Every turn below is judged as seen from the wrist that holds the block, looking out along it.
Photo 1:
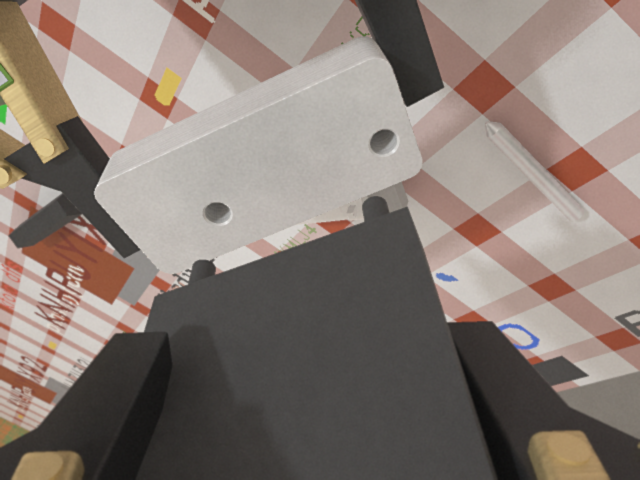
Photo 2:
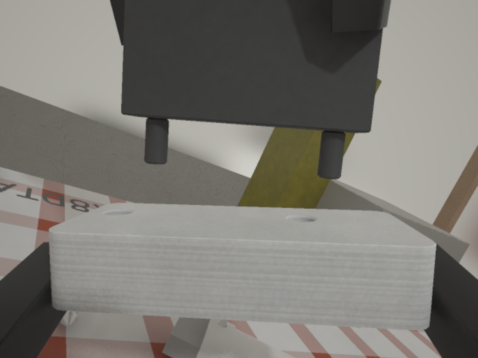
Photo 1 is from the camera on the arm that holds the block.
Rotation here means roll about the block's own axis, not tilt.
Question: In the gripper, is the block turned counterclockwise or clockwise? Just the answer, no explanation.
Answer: counterclockwise
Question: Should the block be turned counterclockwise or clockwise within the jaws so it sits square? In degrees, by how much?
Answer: clockwise, 23 deg
